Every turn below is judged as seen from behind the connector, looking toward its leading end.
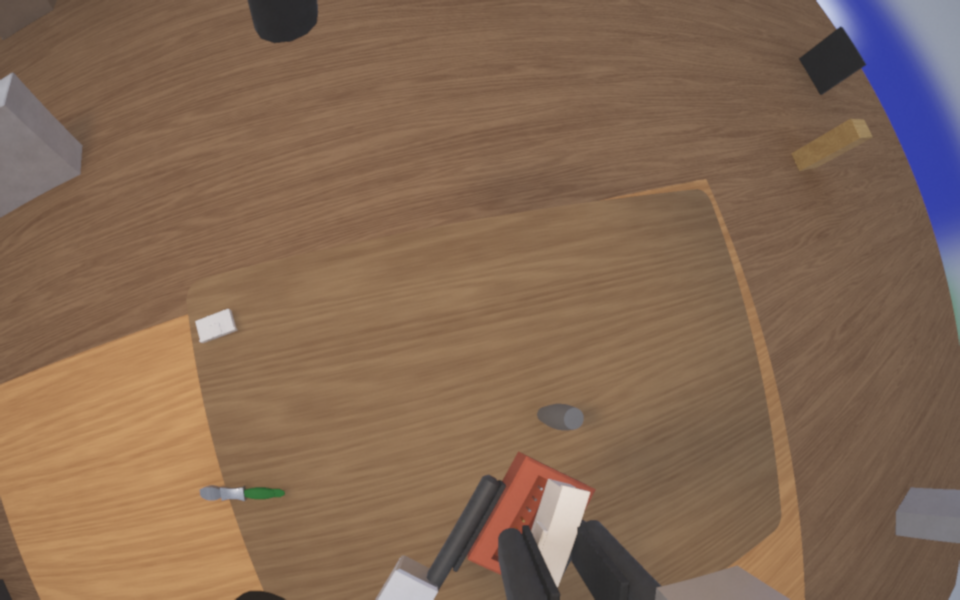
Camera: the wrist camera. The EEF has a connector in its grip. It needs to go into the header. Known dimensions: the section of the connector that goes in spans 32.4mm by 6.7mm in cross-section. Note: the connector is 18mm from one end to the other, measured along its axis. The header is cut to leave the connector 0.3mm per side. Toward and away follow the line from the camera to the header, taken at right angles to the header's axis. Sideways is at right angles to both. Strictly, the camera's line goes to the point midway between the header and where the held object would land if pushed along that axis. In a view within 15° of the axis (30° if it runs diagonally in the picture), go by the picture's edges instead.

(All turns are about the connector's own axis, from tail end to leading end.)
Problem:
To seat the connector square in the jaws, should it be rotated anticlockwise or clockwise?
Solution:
Anticlockwise
